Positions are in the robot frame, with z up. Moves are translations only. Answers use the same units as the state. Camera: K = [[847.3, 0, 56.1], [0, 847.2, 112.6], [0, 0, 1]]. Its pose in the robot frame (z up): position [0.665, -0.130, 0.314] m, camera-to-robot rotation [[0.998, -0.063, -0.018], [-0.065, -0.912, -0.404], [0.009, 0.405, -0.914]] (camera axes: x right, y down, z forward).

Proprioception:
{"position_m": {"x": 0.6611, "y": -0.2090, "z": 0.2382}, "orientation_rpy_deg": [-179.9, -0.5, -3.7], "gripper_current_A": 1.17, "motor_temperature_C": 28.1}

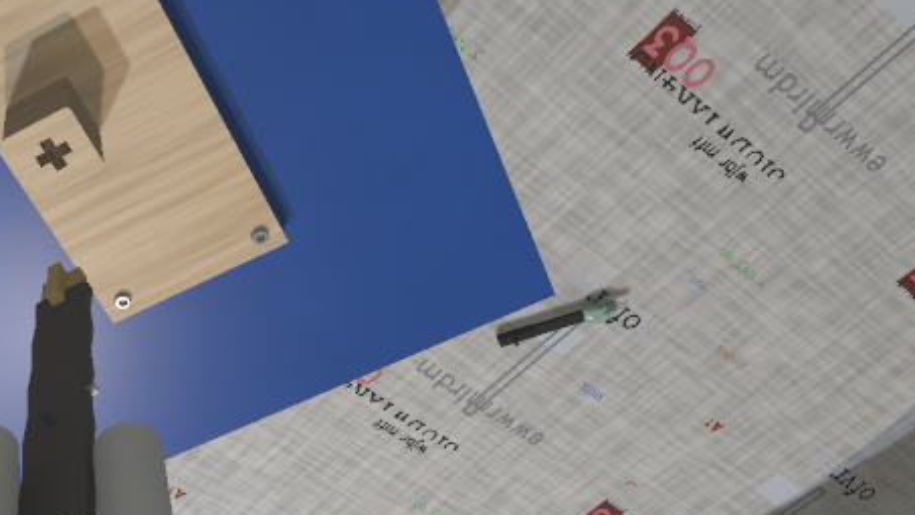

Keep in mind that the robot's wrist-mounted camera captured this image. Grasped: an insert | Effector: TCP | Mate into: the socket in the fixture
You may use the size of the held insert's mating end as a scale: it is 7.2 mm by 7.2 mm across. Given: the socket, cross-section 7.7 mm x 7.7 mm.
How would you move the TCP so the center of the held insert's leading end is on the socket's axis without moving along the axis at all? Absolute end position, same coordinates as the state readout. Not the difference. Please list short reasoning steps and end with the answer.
Now at {"x": 0.6611, "y": -0.2090, "z": 0.2382}
Move by {"x": -0.0015, "y": 0.0009, "z": 0.0000}
x: 0.6611 - 0.0015 = 0.6596
y: -0.2090 + 0.0009 = -0.2081
z: 0.2382 + 0.0000 = 0.2382
Final answer: {"x": 0.6596, "y": -0.2081, "z": 0.2382}

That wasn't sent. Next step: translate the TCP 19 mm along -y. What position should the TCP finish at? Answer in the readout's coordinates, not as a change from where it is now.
{"x": 0.6611, "y": -0.2280, "z": 0.2382}

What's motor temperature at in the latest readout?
28.1 C
